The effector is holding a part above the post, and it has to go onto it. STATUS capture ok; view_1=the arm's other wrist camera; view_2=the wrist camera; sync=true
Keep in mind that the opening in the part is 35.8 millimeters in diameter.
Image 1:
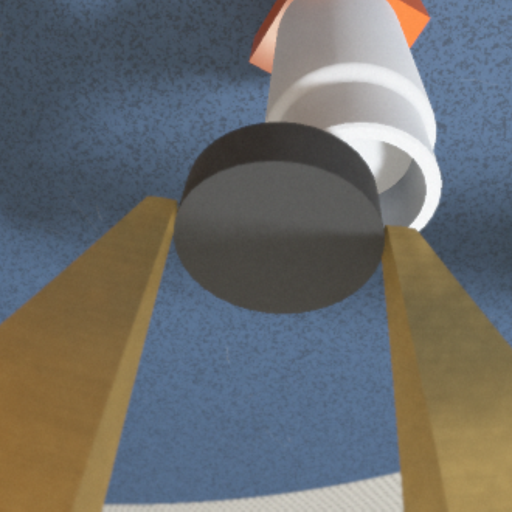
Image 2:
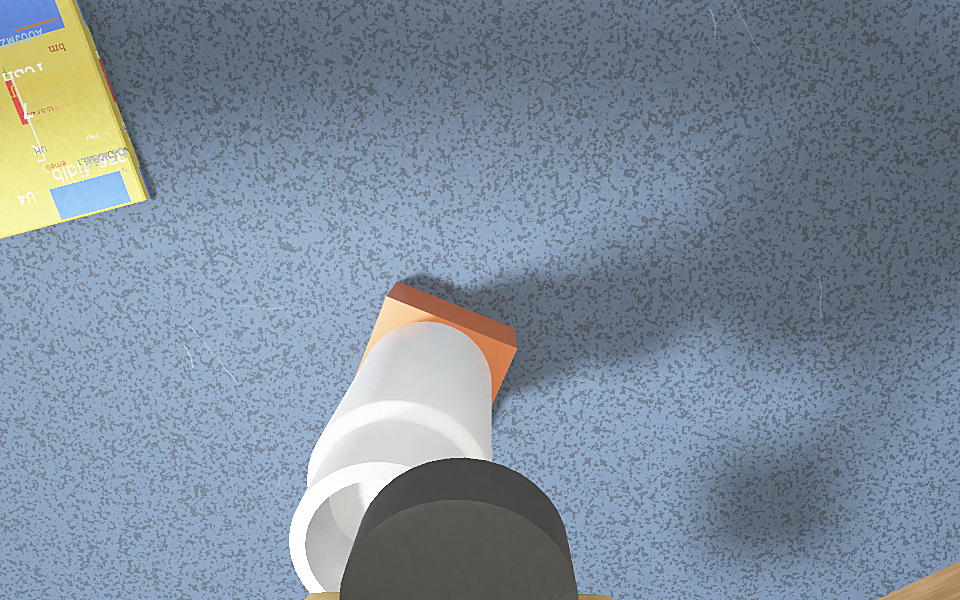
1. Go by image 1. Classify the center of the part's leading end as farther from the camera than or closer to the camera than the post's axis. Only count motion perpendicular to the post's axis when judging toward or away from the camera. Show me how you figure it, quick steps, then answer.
Image 1: leading end at (281, 202), post at (356, 197)
Image 2: leading end at (462, 553), post at (382, 549)
Let g be the gap along the axis, d the offset away from image 1's camera, and s the offset to the right in image 1
s ≈ -15.2 mm
In image 1 it looks -0.5 mm out along the axis: 0.61 g + 0.79 d + 0.08 s = -0.5
In image 2 it looks -2.7 mm out along the axis: 0.6 g - 0.72 d + 0.34 s = -2.7
Solving: g = 2.7 mm, d = -1.2 mm
Final answer: Closer
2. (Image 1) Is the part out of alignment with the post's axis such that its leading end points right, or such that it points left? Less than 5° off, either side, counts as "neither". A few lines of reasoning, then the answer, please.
Leading end at (281, 202)
10 mm back along its center line: (279, 233)
If it were straight, that would be at (279, 233)
The difference has a component of 0.0 px left
At about 5.39 px/mm, that's 0.0 / 5.39 = 0.0 mm
Its tail end leans asin(0.0 / 10) = 0° that way
Final answer: neither
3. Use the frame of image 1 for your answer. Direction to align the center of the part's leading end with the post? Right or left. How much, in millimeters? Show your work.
Leading end at (281, 202), post at (356, 197)
Gap along the axis ≈ 2.7 mm
Pushed straight on, it lands at (281, 194)
Its miss has a component of 74.7 px left
Scale that way ≈ 4.93 px/mm
Offset = 74.7 / 4.93 = 15.2 mm
Final answer: 15.2 mm right
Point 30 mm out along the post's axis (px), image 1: (367, 302)
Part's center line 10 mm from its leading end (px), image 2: (459, 591)
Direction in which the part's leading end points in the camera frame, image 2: [0.02, -0.24, 0.97]
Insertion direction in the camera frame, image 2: [0.02, -0.24, 0.97]
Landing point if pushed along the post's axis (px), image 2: (463, 544)
